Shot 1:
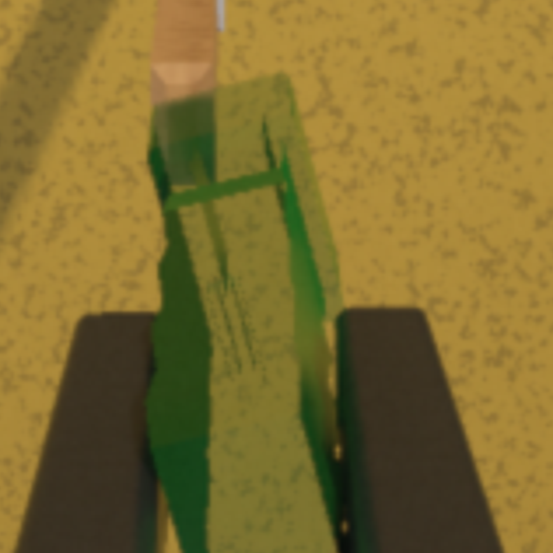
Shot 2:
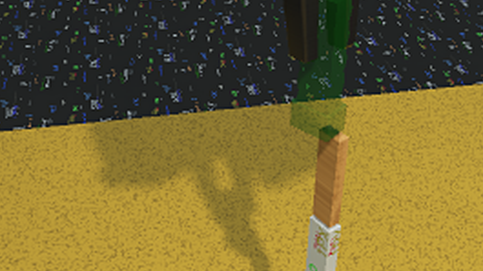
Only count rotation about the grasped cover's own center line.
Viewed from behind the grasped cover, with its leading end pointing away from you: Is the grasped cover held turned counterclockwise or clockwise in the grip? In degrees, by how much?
Counterclockwise, 13°
